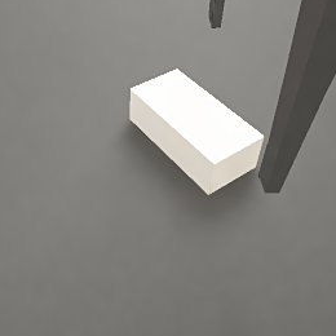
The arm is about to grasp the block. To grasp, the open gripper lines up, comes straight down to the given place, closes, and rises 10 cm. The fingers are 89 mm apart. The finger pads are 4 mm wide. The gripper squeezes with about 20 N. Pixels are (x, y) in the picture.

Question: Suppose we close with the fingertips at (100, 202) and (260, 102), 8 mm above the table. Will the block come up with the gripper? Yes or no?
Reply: Yes
